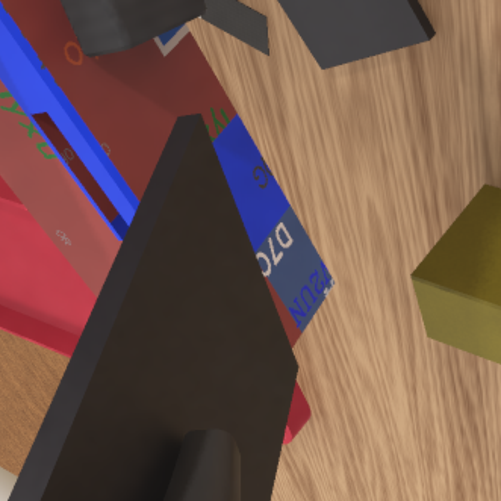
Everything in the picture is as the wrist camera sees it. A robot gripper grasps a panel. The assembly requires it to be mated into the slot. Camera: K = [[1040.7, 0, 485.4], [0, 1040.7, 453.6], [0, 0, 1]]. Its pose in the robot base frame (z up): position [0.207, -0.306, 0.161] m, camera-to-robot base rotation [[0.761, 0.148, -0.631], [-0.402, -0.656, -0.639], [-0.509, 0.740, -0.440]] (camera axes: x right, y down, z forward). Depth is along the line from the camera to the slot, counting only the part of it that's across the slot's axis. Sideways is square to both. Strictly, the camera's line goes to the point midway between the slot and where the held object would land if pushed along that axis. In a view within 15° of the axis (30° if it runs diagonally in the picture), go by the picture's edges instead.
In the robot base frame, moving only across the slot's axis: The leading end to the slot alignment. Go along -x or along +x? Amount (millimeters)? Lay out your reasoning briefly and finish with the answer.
Move right ≈ -12.5 mm, along [0.44, -0.90, -0.08]
Move to the far side ≈ 18.3 mm, along [-0.88, -0.45, 0.17]
x: -12.5 × 0.44 + 18.3 × -0.88 = -21.6 mm
Answer: -x, 21.6 mm
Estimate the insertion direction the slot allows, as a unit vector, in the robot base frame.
[-0.19, 0.00, -0.98]
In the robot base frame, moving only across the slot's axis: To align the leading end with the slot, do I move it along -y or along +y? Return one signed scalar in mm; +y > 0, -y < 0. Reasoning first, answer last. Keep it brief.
Move right ≈ -12.5 mm, along [0.44, -0.90, -0.08]
Move to the far side ≈ 18.3 mm, along [-0.88, -0.45, 0.17]
y: -12.5 × -0.9 + 18.3 × -0.45 = 3.0 mm
Answer: 3.0
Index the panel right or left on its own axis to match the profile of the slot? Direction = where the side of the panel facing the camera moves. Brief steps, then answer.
Across its leading end, its midline runs from (234, 254) to (255, 252)
Matched to the slot, that would run from (235, 256) to (254, 250)
So it's rolled about 11° right
Answer: Left
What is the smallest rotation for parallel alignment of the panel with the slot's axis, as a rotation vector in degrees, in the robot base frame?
[-1, -21, 0]
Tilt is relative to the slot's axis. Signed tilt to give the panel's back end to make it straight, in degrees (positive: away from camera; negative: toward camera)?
+19°
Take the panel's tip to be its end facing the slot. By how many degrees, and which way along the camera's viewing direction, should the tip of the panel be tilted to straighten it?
19° toward the camera
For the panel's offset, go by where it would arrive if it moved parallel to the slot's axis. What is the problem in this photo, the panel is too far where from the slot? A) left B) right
B
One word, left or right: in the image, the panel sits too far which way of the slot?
right
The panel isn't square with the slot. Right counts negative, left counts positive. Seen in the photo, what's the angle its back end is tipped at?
-11°
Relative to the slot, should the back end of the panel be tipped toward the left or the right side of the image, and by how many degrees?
Toward the left side, 11 degrees
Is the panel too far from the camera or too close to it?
Too close to the camera, by 18.3 mm.
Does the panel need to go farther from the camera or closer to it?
Farther from the camera, by 18.3 mm.
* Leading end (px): (244, 253)
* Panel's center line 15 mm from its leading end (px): (221, 330)
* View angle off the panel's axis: 38 degrees
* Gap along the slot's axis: 3.2 mm
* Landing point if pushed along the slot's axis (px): (257, 237)
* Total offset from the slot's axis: 22.2 mm
